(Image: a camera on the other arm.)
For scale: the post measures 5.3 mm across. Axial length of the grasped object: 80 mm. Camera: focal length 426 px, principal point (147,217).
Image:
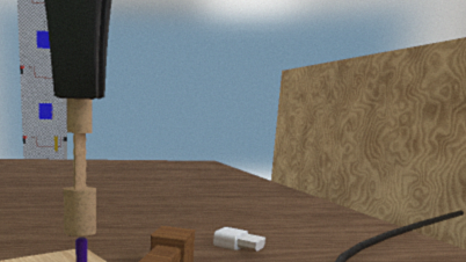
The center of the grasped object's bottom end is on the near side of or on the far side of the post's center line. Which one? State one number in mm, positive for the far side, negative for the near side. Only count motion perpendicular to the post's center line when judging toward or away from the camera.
-2
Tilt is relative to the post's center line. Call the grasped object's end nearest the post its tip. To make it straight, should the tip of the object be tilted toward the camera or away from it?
The tip should be tilted 3.1° away from the camera.
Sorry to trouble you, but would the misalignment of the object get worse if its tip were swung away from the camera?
No
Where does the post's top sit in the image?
(81,238)
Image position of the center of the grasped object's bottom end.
(80,233)
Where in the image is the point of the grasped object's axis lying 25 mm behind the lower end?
(79,175)
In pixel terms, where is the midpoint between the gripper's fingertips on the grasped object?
(80,98)
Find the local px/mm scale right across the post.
2.3
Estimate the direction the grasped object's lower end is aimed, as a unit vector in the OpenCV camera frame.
[-0.02, 0.98, 0.19]
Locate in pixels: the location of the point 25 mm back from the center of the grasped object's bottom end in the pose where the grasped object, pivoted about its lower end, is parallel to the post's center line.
(79,176)
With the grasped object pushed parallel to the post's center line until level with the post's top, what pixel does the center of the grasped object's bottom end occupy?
(80,239)
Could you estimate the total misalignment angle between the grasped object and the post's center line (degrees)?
3.1°
